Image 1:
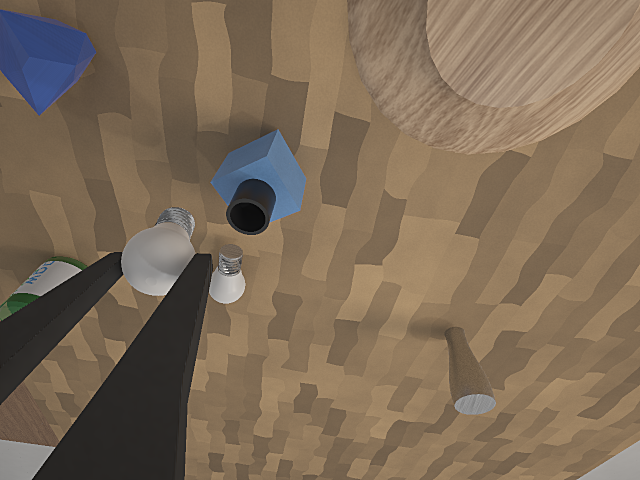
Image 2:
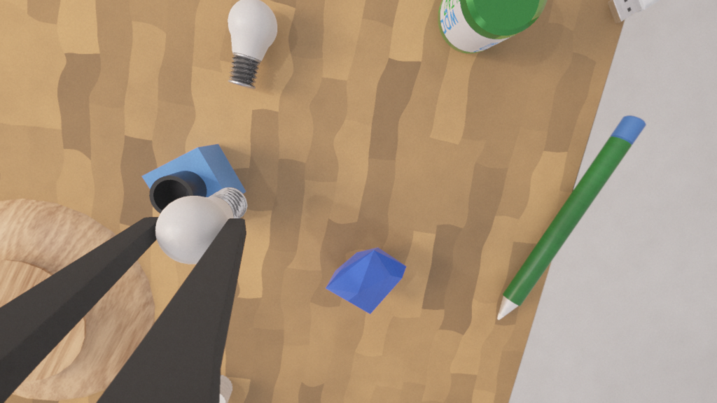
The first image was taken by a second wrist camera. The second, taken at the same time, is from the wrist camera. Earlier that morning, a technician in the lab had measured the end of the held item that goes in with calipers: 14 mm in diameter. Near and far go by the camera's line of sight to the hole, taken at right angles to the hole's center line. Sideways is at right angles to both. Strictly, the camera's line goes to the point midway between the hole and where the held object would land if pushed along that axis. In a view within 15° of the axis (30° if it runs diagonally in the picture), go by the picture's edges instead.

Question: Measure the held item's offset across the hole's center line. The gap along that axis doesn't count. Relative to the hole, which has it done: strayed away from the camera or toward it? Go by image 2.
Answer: toward

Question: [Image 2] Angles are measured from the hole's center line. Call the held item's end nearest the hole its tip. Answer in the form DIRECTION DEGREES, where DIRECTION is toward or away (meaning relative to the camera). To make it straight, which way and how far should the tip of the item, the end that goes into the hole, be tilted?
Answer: away 13

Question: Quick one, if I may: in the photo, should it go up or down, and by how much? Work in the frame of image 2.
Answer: Up, 14.5 mm
